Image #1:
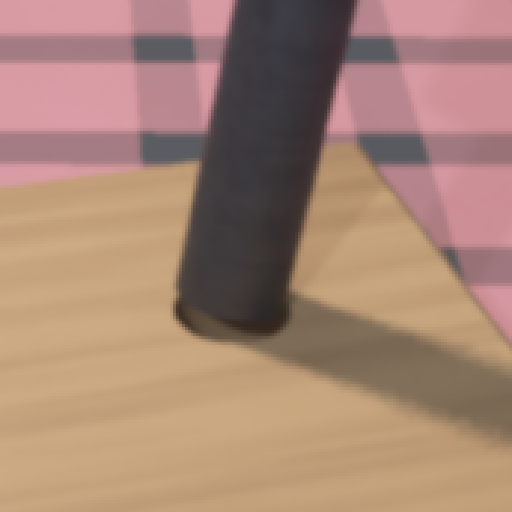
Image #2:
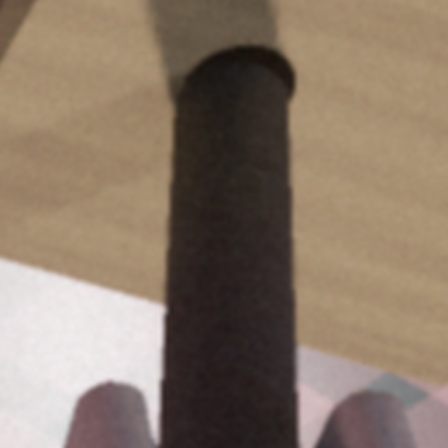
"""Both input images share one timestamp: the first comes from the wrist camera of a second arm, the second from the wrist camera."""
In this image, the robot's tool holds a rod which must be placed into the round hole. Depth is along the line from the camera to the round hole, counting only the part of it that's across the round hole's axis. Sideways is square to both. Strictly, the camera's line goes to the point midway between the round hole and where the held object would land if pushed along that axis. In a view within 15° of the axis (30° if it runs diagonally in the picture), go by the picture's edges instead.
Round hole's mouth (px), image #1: (231, 310)
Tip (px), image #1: (230, 293)
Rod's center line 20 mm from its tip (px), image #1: (281, 66)
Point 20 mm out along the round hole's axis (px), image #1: (243, 90)
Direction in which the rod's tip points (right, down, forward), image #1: [-0.19, 0.86, 0.48]
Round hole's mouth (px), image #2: (236, 92)
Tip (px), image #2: (230, 107)
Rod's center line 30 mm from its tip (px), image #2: (228, 357)
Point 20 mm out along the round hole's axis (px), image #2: (284, 254)
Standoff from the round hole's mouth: 1.0 mm
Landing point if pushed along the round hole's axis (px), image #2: (228, 100)
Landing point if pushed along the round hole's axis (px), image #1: (229, 303)
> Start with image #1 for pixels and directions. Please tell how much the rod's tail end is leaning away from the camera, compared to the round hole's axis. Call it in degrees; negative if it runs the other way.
+6
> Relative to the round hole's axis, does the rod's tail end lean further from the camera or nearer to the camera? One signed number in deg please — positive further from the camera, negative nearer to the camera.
+6
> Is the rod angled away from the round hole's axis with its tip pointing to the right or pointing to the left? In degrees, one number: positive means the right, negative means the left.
-9
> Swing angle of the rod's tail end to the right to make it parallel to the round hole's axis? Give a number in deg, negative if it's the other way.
-9
